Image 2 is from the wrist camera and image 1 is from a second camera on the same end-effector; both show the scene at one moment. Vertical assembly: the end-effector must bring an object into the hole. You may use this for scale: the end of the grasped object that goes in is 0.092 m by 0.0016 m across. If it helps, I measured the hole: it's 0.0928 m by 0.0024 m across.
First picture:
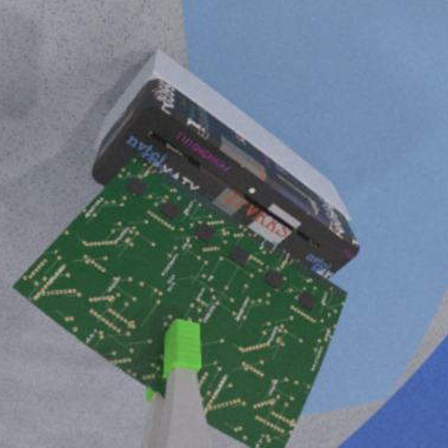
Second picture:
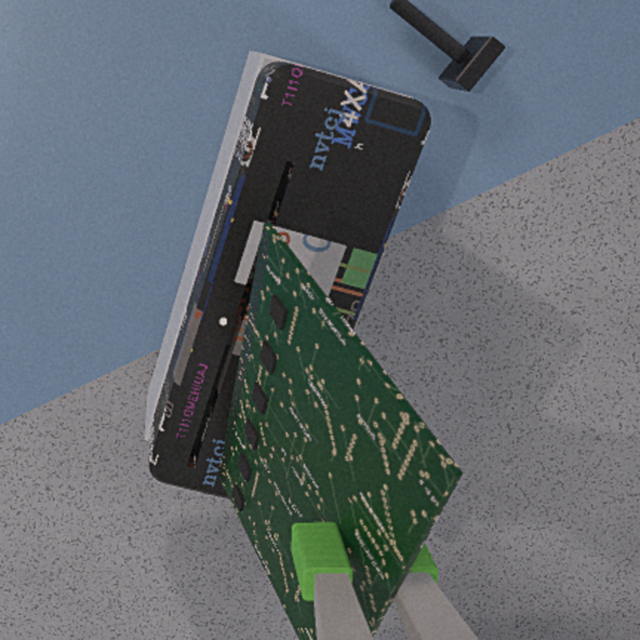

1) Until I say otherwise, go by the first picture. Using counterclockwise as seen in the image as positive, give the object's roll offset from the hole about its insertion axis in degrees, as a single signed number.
17
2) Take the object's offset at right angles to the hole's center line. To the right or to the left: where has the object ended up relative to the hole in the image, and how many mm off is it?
To the left, 3 mm
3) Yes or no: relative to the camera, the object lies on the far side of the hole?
No
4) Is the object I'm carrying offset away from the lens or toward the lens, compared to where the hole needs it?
It's offset toward the lens.
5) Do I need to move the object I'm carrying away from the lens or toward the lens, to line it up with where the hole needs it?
I need to move it away from the lens.
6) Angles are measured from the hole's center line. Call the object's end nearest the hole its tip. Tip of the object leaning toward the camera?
Yes
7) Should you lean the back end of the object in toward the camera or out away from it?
toward
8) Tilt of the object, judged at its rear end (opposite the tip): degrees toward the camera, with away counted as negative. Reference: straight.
-4°
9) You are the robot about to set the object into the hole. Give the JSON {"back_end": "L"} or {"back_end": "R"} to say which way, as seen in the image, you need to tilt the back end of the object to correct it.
{"back_end": "R"}
